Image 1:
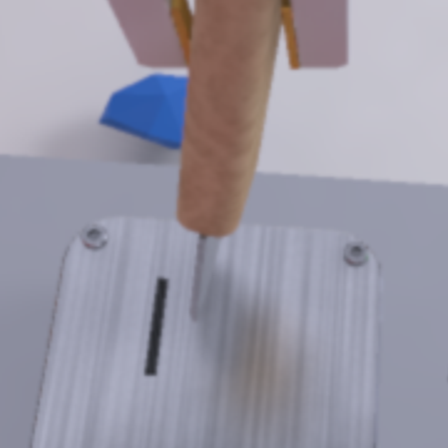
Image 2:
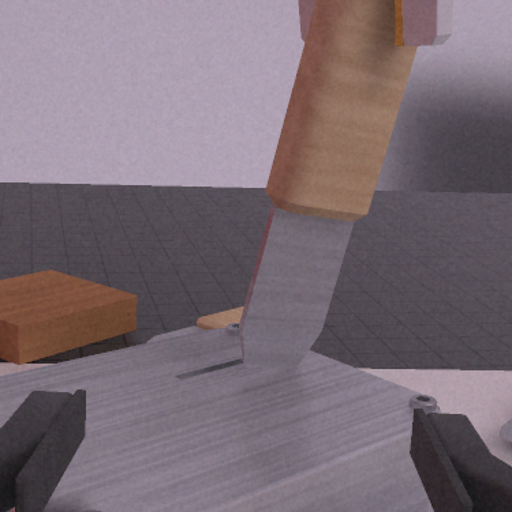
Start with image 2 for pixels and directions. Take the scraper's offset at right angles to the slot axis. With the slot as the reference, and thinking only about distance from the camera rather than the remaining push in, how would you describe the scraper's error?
Closer to the camera than the target
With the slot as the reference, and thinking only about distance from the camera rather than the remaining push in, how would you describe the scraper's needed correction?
Further from the camera
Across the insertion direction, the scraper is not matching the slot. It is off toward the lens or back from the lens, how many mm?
Toward the lens, 1.6 mm.
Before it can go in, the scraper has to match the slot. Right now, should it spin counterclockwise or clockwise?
counterclockwise
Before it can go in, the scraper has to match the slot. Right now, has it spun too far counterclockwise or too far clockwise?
clockwise
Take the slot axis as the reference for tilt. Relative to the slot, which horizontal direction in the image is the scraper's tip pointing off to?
Left
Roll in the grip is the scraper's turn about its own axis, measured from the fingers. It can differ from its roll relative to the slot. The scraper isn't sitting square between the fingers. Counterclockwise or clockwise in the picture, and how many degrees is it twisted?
Clockwise, 9.4°
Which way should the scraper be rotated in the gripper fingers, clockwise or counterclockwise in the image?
Counterclockwise
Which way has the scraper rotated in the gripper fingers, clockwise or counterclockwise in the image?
Clockwise
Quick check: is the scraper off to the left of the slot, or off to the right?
It's off to the right.
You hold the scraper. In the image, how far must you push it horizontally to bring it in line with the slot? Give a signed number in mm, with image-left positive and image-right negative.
+10.2 mm
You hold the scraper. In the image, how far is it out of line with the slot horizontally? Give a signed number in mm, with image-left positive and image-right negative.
-10.2 mm
